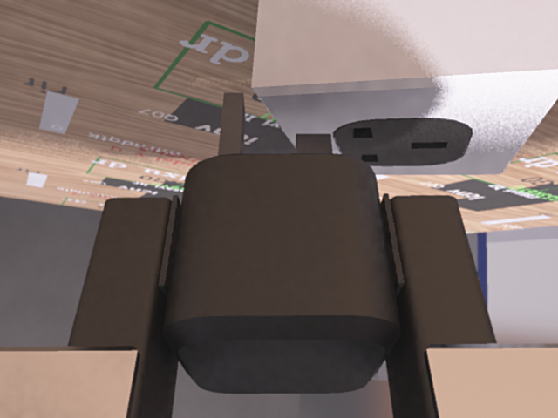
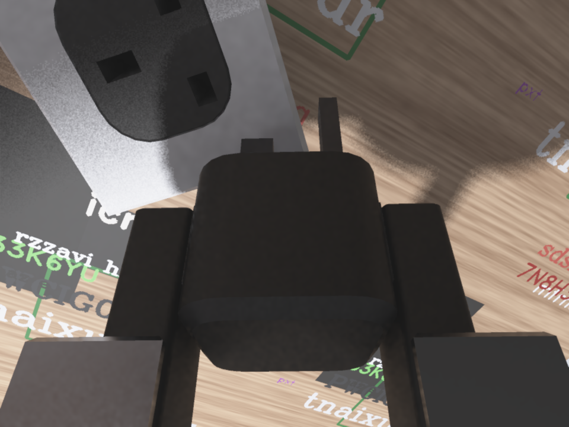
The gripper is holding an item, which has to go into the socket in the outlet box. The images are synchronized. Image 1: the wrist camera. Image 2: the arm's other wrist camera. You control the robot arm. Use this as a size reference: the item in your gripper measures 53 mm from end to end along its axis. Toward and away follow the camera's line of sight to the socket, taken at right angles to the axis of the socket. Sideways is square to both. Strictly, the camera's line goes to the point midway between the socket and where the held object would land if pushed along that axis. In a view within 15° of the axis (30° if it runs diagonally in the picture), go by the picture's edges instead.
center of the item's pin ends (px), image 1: [280, 138]
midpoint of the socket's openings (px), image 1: [400, 145]
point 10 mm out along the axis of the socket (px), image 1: [399, 181]
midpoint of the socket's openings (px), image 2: [147, 57]
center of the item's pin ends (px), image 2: [287, 142]
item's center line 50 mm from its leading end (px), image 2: [288, 336]
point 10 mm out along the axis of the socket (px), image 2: [137, 65]
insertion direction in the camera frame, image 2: [-0.07, -0.52, 0.85]
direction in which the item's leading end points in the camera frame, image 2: [0.00, -0.82, 0.57]
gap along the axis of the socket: 7.2 mm
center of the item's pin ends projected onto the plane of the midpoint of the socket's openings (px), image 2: [285, 132]
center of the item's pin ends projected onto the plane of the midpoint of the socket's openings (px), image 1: [282, 109]

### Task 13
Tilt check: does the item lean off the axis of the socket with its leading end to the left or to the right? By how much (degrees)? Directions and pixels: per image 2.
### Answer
left, 5 degrees

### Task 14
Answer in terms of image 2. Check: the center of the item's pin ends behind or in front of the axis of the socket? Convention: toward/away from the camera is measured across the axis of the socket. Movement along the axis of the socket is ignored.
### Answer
behind

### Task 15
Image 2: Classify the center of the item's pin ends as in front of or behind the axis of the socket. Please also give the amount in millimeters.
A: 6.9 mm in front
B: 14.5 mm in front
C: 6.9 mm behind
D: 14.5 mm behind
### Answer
C

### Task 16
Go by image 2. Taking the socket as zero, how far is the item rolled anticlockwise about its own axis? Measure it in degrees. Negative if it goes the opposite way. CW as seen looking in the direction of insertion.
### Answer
-14

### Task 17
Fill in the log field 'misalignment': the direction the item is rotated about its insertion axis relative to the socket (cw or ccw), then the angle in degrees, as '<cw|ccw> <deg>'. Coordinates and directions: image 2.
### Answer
cw 14

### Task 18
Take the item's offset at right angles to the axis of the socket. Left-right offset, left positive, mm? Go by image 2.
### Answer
-38.0 mm

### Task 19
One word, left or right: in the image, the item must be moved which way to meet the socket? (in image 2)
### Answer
left

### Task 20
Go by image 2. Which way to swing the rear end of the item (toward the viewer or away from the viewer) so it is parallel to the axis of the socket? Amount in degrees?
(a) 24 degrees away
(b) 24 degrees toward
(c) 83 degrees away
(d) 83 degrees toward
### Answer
b
